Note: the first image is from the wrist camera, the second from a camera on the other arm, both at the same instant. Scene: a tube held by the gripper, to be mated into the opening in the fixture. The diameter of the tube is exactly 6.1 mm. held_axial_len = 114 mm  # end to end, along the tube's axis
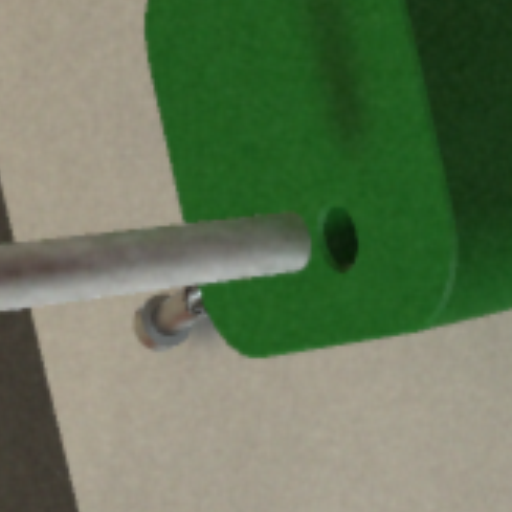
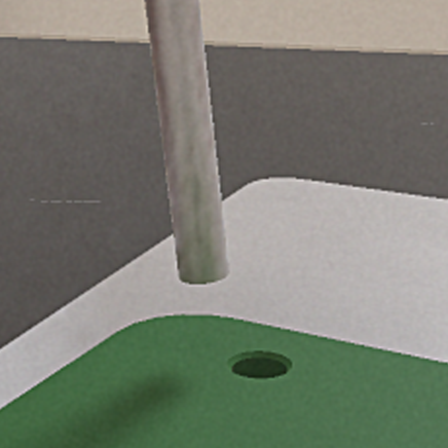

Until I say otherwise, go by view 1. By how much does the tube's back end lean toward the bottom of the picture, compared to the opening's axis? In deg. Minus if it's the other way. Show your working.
Leading end at (292, 241)
30 mm back along its center line: (33, 273)
If it were straight, that would be at (25, 295)
The difference has a component of 19.2 px toward the top of the picture
At about 10.68 px/mm, that's 19.2 / 10.68 = 1.8 mm
Its back end leans asin(1.8 / 30) = 3° that way, so its leading end points toward the bottom of the picture
Answer: -3

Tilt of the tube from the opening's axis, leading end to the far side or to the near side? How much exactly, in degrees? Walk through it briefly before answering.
If it were straight, the tube would be seen about 59° from end-on
It's seen about 53° from end-on
Its back end leans 59 - 53 = 6° to the near side, so its leading end points to the far side
Answer: far side, 6°

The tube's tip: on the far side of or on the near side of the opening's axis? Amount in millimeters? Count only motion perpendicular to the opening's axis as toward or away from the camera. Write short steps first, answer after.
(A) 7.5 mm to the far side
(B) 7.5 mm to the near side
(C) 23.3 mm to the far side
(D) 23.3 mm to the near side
View 1: leading end at (292, 241), opening at (336, 237)
View 2: leading end at (204, 274), opening at (259, 364)
Let g be the gap along the axis, d the offset away from view 1's camera, and s the offset downward in view 1
s ≈ -0.5 mm
In view 1 it looks 4.5 mm out along the axis: 0.84 g + 0.54 d = 4.5
In view 2 it looks -6.8 mm across the axis (right is positive): 0.88 d + 0.48 s = -6.8
Solving: g = 10.1 mm, d = -7.5 mm
Answer: B
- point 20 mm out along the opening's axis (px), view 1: (177, 269)
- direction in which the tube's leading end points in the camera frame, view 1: [0.85, -0.11, 0.52]
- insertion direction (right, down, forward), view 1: [0.88, -0.18, 0.44]
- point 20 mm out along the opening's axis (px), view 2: (261, 206)
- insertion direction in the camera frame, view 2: [-0.01, 0.95, 0.32]
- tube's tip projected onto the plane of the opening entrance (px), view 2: (203, 352)
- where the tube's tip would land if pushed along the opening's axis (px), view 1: (374, 225)
